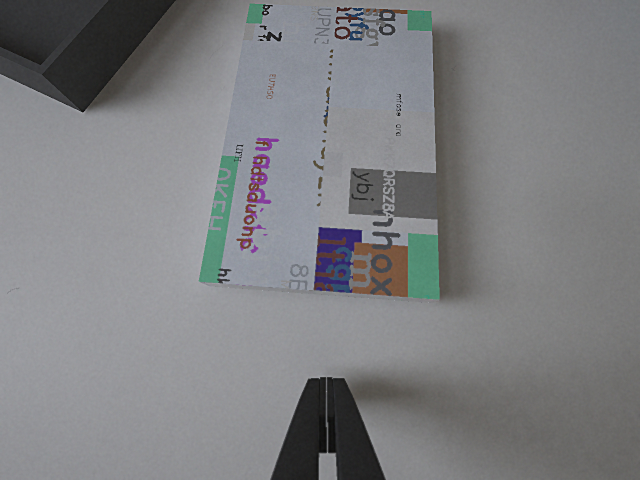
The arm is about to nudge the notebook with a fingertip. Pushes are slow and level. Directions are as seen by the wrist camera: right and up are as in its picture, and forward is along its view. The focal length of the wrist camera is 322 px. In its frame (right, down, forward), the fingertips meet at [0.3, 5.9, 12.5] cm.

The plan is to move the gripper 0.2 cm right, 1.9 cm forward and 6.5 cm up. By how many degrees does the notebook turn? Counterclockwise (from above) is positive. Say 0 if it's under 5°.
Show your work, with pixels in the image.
The push goes from [326, 391] to [329, 226].
In the image, it goes mostly up.
The center of mass is at [329, 137].
The push's line passes through the center of mass.
Pushing up, through the center of mass, slides it with almost no turn.
Answer: 0
